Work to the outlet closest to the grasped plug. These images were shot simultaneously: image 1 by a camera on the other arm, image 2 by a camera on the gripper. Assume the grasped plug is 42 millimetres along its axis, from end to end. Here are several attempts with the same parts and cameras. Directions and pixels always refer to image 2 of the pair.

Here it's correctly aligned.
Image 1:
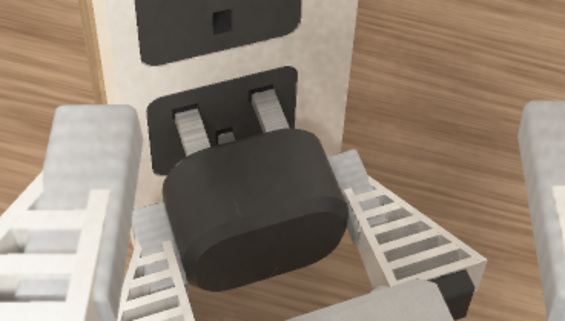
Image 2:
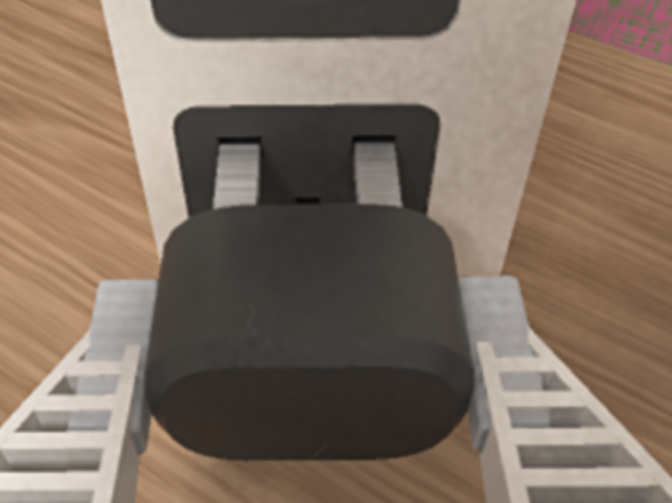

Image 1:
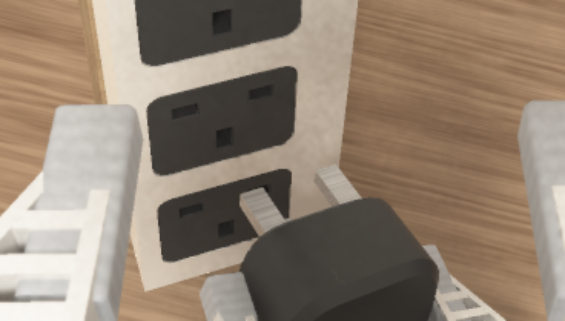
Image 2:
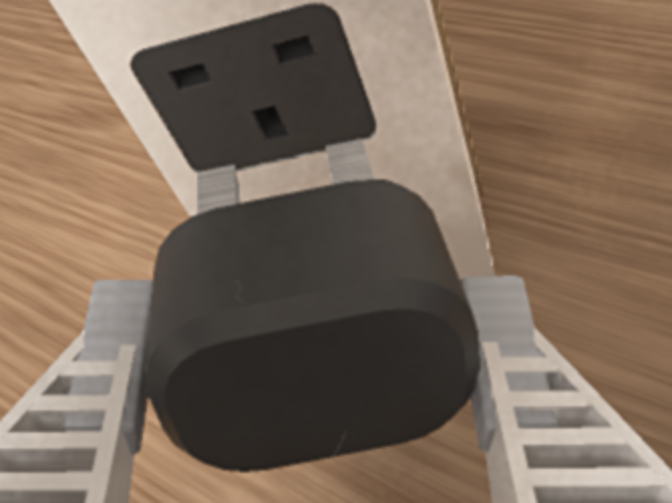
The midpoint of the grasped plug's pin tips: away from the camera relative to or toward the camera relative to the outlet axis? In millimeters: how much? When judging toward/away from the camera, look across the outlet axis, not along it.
toward, 2.5 mm
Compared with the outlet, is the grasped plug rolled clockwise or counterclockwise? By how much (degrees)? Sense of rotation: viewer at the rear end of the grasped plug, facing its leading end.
clockwise, 9°
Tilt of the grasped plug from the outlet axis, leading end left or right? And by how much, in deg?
left, 5°
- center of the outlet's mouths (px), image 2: x=258, y=98
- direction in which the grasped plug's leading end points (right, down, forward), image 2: [-0.10, -0.55, 0.83]
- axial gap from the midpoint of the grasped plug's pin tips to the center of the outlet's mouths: 31.8 mm

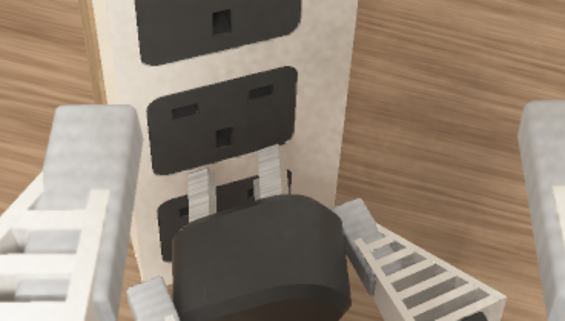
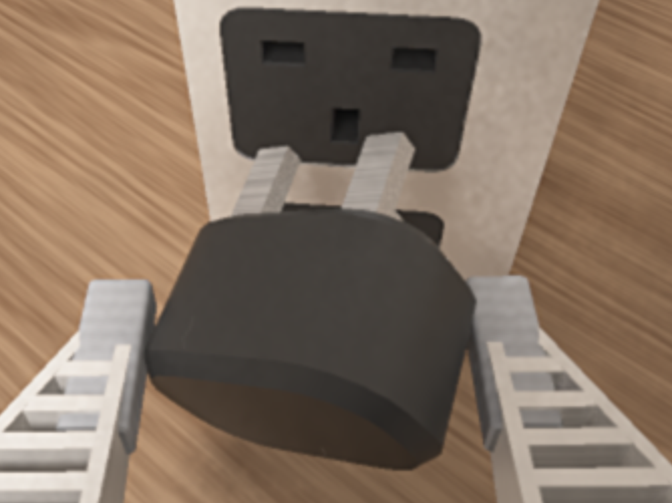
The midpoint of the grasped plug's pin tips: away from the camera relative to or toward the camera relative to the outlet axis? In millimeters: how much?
away, 3.8 mm
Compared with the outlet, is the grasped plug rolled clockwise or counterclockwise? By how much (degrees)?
counterclockwise, 32°
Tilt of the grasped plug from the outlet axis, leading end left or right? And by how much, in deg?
right, 13°
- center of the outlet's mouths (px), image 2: x=346, y=97
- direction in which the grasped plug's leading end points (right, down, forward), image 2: [0.32, -0.80, 0.51]
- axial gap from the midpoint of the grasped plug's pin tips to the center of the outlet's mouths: 16.0 mm

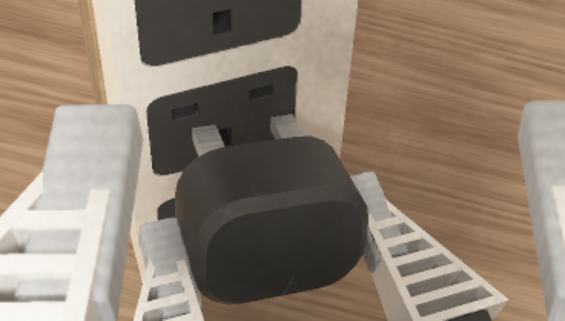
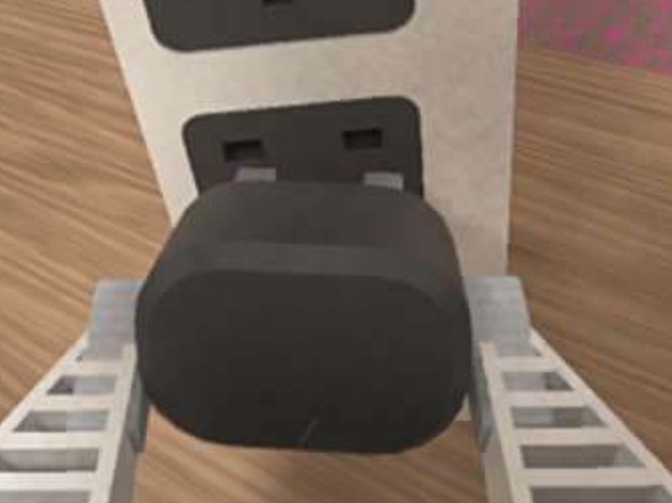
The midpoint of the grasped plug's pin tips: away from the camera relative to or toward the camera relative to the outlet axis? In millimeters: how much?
away, 0.5 mm
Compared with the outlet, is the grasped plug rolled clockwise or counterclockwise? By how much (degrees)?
clockwise, 7°
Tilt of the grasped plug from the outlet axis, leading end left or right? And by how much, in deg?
right, 4°
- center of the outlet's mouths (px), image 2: x=309, y=185
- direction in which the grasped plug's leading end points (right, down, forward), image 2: [0.08, -0.34, 0.94]
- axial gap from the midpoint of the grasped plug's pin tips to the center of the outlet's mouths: 11.5 mm
